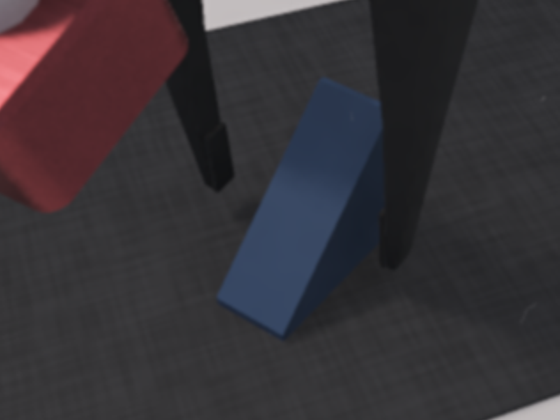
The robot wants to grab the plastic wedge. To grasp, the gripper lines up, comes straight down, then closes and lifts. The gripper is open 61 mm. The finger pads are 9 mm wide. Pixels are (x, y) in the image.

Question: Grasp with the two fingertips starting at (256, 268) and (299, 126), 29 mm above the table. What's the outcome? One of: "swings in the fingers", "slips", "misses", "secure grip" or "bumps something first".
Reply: slips
